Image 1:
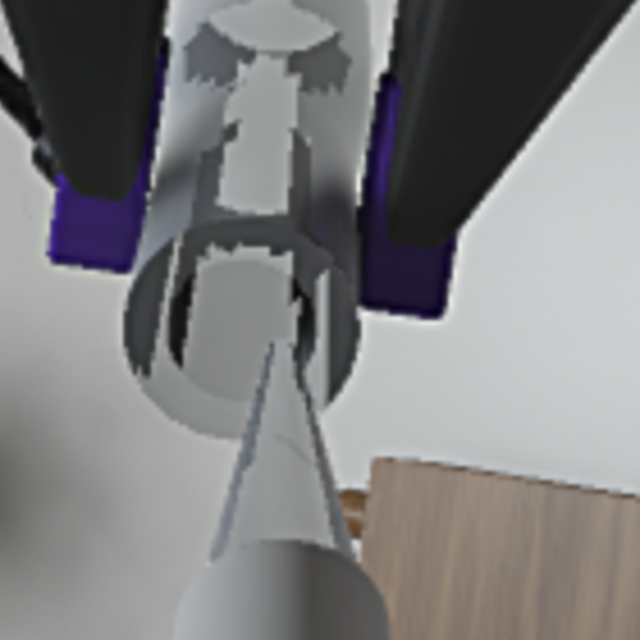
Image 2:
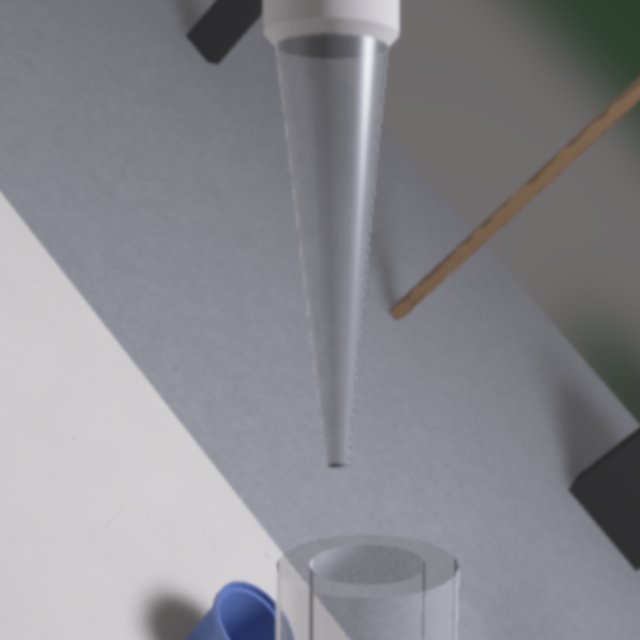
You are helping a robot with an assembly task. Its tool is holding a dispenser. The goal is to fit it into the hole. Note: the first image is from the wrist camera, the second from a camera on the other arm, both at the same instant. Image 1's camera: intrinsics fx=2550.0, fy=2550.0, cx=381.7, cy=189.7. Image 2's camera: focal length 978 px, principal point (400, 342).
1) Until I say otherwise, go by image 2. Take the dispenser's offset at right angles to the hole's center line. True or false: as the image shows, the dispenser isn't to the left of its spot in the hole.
False
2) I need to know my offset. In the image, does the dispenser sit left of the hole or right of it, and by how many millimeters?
Left of it, 2.8 mm
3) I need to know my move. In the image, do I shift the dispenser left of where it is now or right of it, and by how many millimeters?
Right of it, 2.8 mm
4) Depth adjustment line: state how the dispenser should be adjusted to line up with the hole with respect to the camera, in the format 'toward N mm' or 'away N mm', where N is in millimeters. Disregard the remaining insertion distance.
away 2.6 mm
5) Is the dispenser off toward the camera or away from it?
toward
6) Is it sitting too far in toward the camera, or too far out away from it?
Too far in toward the camera
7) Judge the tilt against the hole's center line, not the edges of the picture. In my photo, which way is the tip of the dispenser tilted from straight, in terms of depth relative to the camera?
Toward the camera
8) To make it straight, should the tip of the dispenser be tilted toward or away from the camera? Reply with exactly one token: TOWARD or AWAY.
AWAY
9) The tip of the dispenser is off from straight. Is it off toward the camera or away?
toward
